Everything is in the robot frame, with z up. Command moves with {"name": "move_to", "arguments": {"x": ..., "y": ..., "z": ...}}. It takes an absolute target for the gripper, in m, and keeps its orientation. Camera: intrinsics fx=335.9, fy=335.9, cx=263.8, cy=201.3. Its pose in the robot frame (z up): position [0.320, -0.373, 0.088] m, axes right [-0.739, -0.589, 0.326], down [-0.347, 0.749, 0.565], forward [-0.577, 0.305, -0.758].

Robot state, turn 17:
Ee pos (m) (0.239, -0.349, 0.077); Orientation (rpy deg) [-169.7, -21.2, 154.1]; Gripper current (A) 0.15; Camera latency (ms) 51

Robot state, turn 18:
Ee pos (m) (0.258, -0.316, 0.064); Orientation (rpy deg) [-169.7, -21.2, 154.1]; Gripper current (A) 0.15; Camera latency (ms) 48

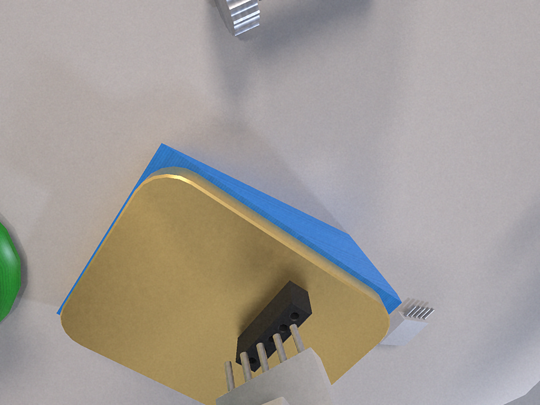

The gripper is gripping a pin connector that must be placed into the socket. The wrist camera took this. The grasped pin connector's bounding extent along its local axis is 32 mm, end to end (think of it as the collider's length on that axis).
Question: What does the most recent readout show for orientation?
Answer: [-169.7, -21.2, 154.1]
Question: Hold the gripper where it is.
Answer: {"name": "move_to", "arguments": {"x": 0.258, "y": -0.316, "z": 0.064}}
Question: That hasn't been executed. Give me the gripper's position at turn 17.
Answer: (0.239, -0.349, 0.077)
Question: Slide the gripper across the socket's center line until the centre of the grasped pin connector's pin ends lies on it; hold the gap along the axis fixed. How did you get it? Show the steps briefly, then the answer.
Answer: Now at (0.258, -0.316, 0.064)
Move by (-0.005, 0.001, 0.002)
x: 0.258 - 0.005 = 0.253
y: -0.316 + 0.001 = -0.315
z: 0.064 + 0.002 = 0.066
Answer: {"name": "move_to", "arguments": {"x": 0.253, "y": -0.315, "z": 0.066}}
